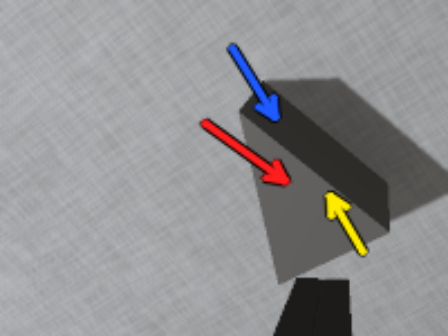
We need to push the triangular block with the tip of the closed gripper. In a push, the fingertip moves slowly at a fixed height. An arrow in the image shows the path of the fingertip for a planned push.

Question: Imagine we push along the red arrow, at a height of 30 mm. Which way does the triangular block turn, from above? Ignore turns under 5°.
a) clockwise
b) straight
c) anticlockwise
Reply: a
